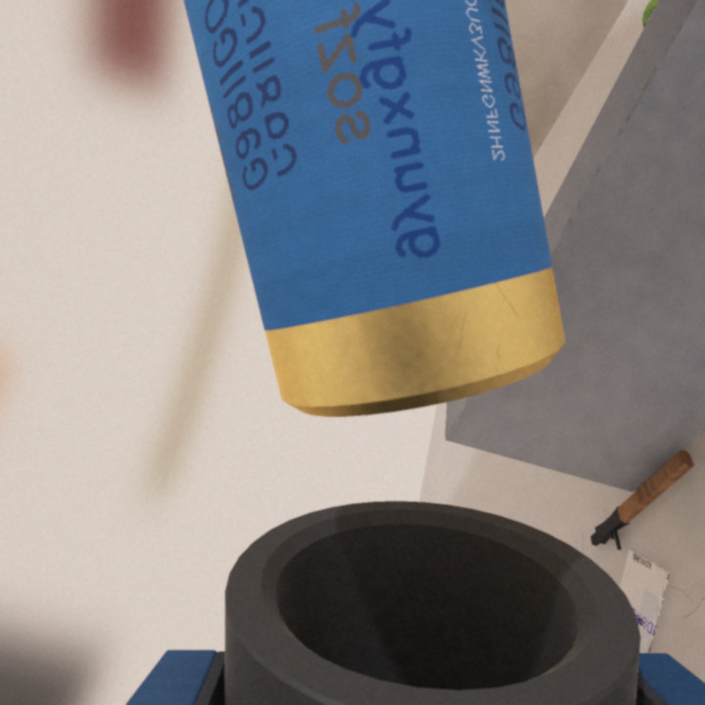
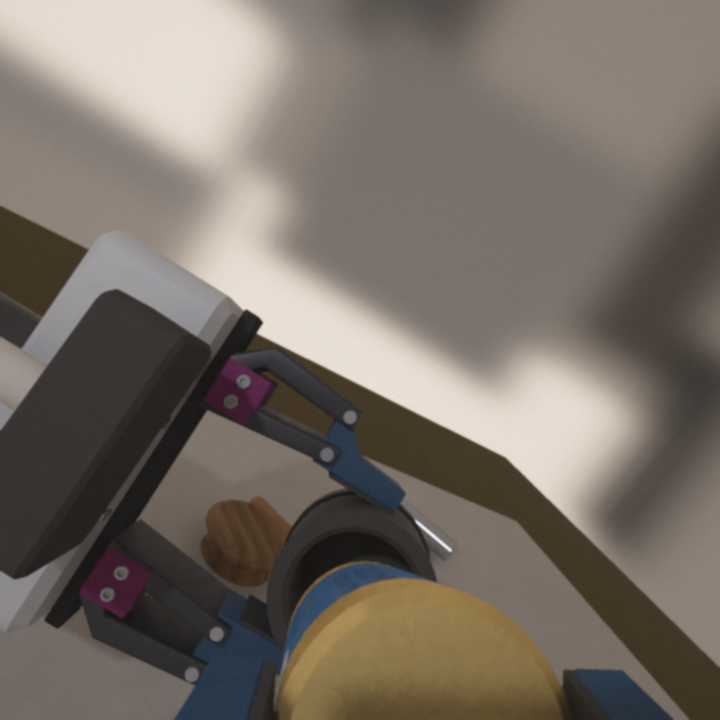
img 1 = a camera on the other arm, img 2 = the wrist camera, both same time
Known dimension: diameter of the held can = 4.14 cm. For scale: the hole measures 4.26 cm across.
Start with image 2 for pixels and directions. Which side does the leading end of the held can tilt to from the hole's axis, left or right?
left
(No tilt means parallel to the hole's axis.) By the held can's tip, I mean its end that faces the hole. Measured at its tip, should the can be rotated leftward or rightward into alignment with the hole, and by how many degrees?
Rightward, 6°
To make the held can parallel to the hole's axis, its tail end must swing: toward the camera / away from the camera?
away
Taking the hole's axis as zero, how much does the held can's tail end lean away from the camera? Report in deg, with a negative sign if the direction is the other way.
-13
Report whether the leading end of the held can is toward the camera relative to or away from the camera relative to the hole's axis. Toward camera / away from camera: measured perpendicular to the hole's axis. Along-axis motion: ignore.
away
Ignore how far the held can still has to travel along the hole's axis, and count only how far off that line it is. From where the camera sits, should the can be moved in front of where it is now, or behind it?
in front
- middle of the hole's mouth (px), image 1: (421, 572)
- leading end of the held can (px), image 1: (420, 377)
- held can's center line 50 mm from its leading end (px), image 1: (346, 29)
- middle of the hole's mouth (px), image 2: (352, 600)
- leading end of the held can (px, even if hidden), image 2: (363, 642)
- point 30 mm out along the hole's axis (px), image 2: (349, 639)
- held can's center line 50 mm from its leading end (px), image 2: (393, 696)
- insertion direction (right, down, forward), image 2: [0.01, 0.10, 0.99]
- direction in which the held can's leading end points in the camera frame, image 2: [-0.10, 0.32, 0.94]
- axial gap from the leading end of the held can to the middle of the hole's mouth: 28.4 mm
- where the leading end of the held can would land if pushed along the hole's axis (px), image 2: (364, 605)
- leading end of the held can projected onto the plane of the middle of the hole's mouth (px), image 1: (413, 558)
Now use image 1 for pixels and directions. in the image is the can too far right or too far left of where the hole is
too far left
